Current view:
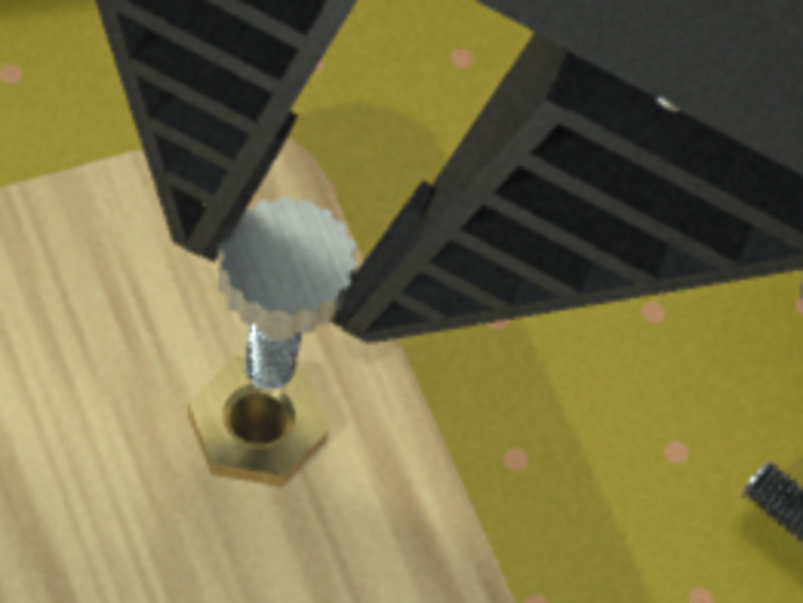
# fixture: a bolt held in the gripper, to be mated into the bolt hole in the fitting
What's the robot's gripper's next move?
It's lined up and straight, so push it straight in.
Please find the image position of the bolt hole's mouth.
[259, 415]
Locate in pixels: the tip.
[269, 368]
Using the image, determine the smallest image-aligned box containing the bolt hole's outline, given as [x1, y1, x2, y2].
[229, 389, 288, 441]
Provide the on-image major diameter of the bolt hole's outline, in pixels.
59 px
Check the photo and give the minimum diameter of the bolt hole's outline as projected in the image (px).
52 px
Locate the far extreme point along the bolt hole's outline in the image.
[263, 389]
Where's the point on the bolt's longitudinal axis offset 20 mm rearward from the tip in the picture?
[284, 275]
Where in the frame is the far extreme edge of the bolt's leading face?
[273, 346]
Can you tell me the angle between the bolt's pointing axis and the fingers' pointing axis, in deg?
13 deg
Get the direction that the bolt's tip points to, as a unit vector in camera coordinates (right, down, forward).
[-0.02, 0.38, 0.93]
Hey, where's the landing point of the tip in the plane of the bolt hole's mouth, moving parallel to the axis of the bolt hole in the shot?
[262, 414]
